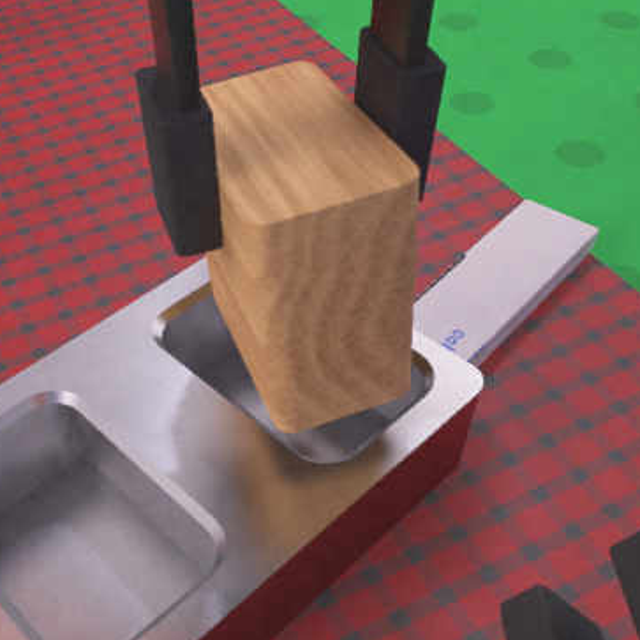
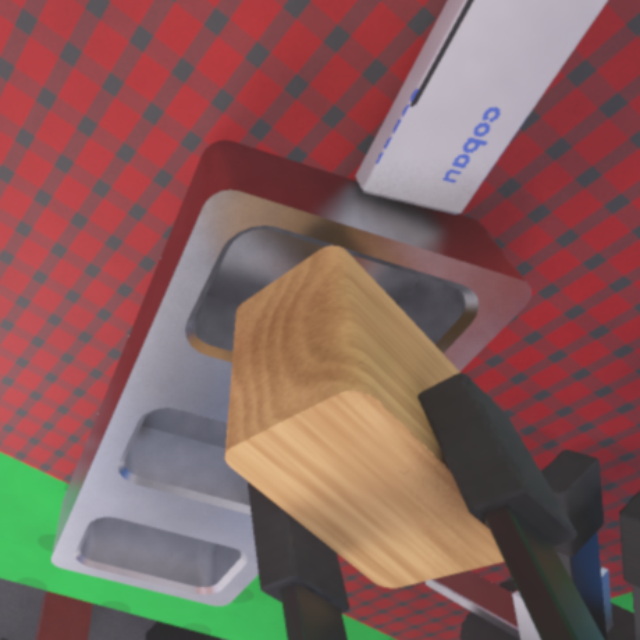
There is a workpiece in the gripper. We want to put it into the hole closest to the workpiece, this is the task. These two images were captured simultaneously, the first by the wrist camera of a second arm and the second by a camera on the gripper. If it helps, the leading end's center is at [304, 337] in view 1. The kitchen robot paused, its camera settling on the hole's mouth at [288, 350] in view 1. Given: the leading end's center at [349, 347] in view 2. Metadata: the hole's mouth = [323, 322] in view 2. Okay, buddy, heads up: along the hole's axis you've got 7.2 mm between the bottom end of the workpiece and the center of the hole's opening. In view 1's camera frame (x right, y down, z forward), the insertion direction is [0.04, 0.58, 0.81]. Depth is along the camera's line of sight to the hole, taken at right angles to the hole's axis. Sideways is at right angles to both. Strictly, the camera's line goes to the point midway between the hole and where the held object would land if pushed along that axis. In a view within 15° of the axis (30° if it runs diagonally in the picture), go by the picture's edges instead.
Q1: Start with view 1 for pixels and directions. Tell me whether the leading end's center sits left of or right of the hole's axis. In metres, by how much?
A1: Right, 0.004 m
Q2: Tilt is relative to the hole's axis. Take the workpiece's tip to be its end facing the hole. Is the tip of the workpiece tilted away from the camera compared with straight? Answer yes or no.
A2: no
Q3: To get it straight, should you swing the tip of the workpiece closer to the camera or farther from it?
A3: farther
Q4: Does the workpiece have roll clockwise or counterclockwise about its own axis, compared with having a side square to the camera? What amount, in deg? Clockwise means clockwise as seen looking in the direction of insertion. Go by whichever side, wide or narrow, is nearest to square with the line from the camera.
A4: Counterclockwise, 16°
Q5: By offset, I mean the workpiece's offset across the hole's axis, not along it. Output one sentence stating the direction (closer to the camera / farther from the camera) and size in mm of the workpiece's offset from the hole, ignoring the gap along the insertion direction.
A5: The workpiece is 4 mm closer to the camera.
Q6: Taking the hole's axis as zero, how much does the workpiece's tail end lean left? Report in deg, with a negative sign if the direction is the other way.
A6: 5
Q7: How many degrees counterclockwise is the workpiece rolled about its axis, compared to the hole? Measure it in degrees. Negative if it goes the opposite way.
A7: -25
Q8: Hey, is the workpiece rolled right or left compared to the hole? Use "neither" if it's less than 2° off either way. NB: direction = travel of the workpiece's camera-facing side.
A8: Left
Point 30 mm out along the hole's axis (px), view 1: [285, 237]
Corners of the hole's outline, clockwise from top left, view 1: [147, 327], [256, 257], [439, 373], [327, 467]
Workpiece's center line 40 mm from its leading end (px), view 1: [285, 158]
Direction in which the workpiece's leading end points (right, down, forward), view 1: [0.12, 0.63, 0.77]
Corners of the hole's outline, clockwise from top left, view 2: [242, 225], [483, 300], [389, 401], [184, 342]
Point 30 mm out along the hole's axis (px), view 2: [348, 412]
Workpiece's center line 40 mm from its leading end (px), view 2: [371, 483]
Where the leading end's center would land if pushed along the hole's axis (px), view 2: [343, 328]
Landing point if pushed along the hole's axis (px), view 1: [304, 361]
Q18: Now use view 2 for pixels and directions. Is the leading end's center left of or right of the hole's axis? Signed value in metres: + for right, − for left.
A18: 0.004
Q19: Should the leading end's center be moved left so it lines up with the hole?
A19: Yes
